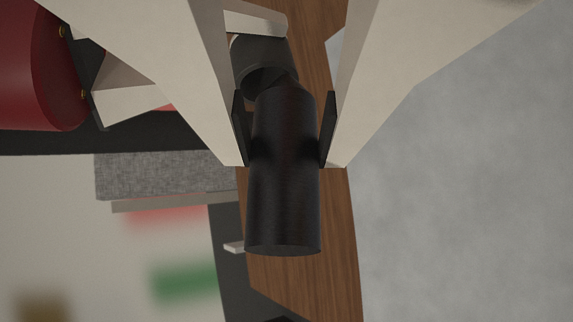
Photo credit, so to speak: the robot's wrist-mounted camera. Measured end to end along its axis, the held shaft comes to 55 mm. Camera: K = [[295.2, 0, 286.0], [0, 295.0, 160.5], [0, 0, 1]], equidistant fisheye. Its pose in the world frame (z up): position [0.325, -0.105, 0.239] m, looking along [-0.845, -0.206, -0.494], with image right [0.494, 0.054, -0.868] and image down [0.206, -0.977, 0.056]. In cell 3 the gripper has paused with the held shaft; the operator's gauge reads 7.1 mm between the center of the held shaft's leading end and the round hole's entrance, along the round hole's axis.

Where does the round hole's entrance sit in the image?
x=266, y=85

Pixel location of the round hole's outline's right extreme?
x=293, y=79

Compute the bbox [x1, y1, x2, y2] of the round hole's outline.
[239, 66, 293, 102]

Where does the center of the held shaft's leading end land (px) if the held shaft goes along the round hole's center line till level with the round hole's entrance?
x=282, y=63

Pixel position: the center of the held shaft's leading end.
x=286, y=78

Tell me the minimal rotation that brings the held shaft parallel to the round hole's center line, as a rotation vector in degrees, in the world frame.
[7, 7, 5]

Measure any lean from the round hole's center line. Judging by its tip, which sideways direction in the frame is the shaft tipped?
Right

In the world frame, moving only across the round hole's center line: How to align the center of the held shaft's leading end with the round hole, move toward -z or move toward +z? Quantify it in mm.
+z, 1.2 mm

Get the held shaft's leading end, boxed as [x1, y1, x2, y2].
[279, 73, 293, 83]

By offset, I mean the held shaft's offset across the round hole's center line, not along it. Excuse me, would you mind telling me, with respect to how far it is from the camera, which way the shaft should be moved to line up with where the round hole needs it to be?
Farther from the camera

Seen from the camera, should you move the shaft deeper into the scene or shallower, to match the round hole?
Deeper

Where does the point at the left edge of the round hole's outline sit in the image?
x=240, y=91

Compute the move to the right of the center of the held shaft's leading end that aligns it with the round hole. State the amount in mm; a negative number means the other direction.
-7.2

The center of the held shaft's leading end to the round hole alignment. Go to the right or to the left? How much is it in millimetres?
left, 7.2 mm

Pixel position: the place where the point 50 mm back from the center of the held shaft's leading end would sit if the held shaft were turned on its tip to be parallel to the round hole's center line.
x=322, y=227

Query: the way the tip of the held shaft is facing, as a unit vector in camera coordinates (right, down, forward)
[0.02, -0.90, 0.44]

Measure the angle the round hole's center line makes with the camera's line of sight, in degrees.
49 degrees
